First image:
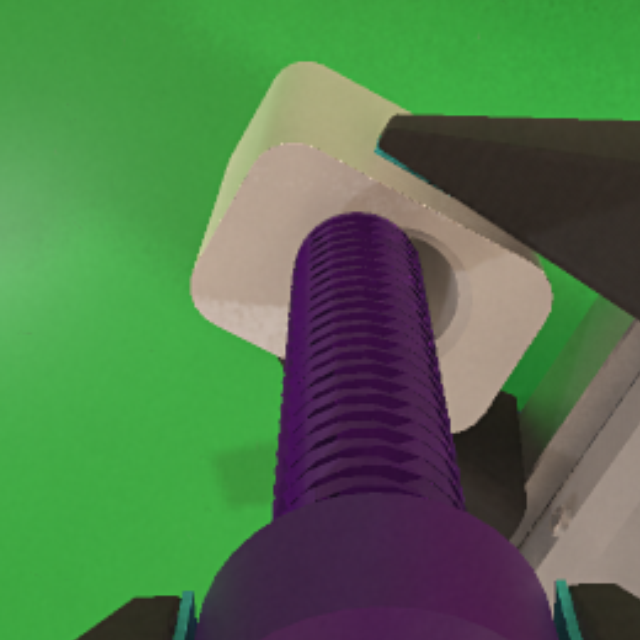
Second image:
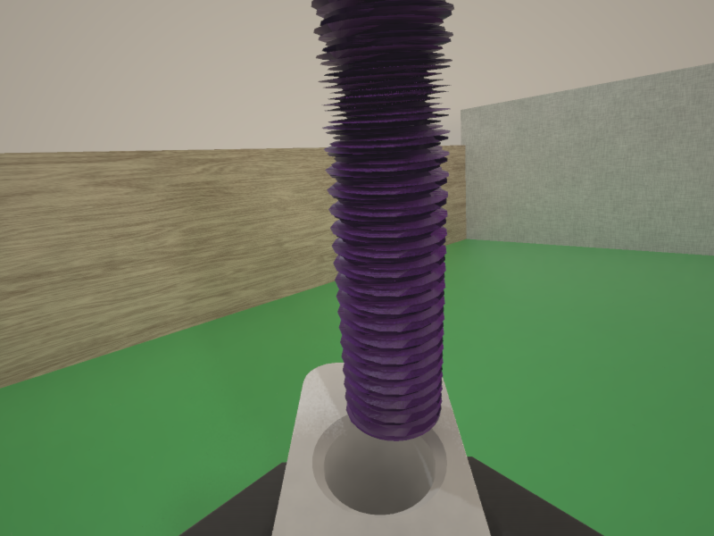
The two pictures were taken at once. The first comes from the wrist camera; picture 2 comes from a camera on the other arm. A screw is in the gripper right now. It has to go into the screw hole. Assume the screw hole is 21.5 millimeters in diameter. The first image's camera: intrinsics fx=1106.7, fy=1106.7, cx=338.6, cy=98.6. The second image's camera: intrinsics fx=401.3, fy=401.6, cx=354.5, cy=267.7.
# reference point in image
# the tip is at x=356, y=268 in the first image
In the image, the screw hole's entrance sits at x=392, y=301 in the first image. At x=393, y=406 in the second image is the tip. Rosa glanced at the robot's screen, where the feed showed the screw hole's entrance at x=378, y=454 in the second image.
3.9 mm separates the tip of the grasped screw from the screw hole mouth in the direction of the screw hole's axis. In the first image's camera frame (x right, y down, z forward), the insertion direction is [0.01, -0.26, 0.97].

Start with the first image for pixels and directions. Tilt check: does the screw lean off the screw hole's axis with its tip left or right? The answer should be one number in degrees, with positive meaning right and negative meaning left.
-1
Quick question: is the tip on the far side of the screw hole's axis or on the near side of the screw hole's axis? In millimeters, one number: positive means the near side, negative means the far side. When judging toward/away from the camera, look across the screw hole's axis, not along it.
7.7
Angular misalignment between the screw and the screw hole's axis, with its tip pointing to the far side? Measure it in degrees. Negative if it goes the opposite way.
-1
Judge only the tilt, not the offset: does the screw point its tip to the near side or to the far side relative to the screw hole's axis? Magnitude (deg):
1° to the near side
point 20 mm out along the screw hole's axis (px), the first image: x=398, y=362
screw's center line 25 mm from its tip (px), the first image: x=360, y=346
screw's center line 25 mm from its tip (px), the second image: x=390, y=299
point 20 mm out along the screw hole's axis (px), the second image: x=375, y=367
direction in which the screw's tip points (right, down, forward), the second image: [0.06, 0.92, 0.39]
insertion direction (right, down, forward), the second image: [0.05, 0.93, 0.37]
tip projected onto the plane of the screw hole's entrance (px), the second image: x=394, y=421
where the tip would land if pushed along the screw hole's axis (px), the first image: x=356, y=258
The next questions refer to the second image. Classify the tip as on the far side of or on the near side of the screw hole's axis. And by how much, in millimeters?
8.7 mm to the far side
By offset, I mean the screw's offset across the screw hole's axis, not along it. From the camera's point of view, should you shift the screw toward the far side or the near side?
The near side
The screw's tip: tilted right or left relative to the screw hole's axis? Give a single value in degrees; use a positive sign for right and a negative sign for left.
0
